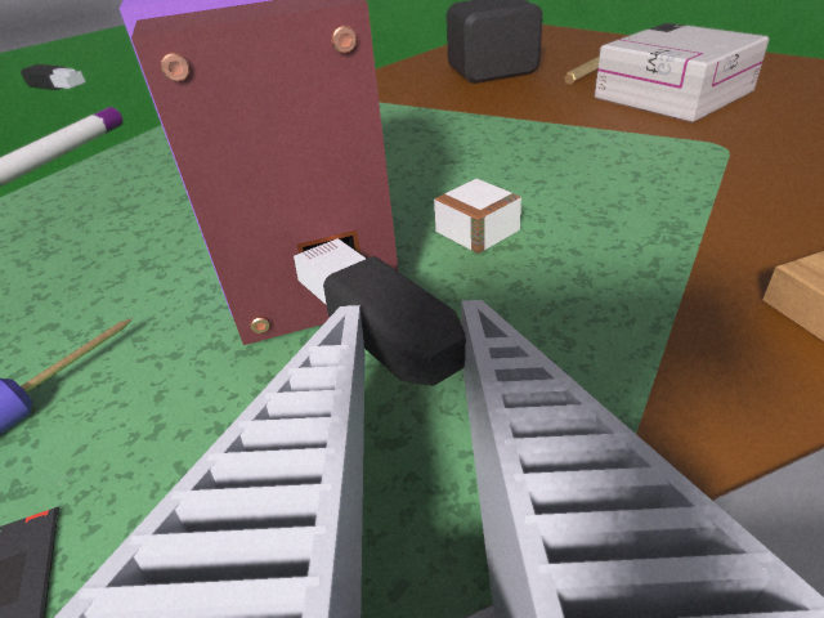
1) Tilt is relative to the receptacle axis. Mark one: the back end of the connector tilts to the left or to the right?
right
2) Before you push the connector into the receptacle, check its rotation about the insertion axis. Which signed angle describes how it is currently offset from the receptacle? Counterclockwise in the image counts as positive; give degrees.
-3°
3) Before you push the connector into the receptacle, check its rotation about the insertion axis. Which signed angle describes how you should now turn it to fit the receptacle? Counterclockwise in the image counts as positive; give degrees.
+3°
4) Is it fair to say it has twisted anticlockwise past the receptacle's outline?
No
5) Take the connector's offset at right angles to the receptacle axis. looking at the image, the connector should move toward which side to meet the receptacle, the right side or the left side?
the right side
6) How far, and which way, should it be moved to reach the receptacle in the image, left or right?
3.2 mm right
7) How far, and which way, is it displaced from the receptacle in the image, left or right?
3.2 mm left
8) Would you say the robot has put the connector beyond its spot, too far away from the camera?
No
